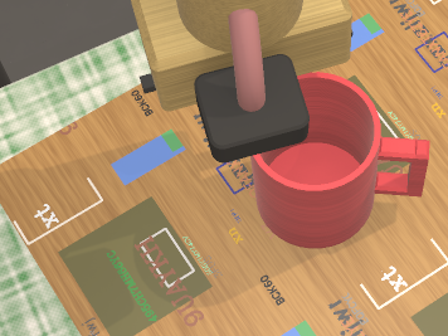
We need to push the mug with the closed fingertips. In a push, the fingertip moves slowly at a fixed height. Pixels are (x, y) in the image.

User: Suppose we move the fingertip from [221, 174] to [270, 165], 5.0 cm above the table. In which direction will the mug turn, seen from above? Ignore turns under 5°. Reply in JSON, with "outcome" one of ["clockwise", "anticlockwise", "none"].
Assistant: {"outcome": "none"}
